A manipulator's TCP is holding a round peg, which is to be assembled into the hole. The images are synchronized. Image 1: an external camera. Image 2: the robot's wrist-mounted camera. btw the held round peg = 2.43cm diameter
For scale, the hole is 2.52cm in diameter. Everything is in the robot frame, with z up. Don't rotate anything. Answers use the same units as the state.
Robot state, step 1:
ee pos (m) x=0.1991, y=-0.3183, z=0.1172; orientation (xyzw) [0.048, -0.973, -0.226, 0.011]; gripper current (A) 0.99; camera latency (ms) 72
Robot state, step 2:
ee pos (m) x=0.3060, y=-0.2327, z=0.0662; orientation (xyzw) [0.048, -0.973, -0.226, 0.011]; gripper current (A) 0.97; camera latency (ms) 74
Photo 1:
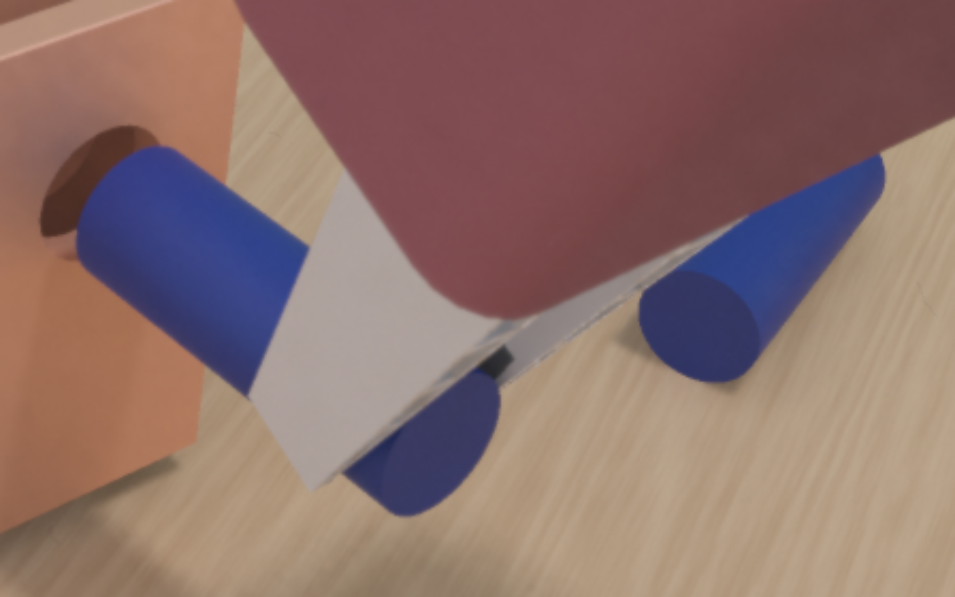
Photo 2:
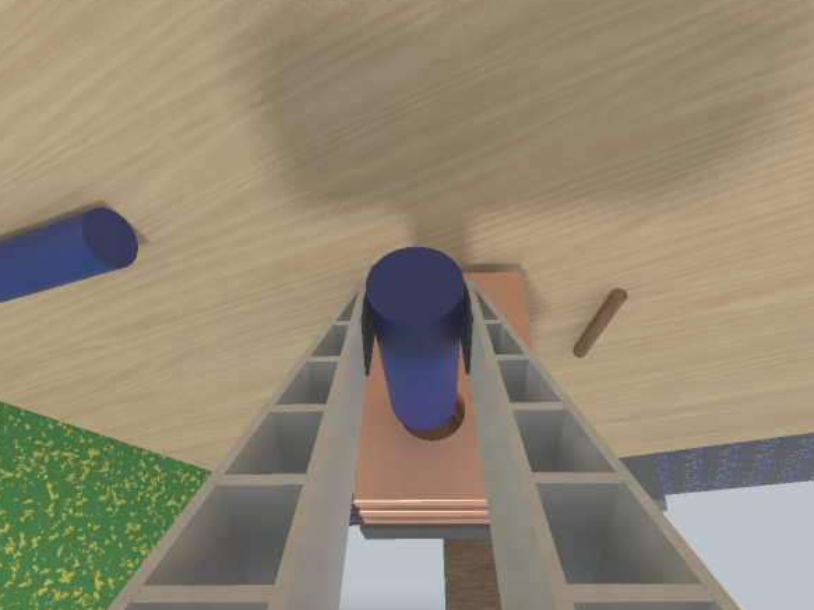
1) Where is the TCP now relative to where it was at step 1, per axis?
x=0.1069, y=0.0856, z=-0.0510
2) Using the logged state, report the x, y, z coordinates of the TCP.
x=0.3060, y=-0.2327, z=0.0662
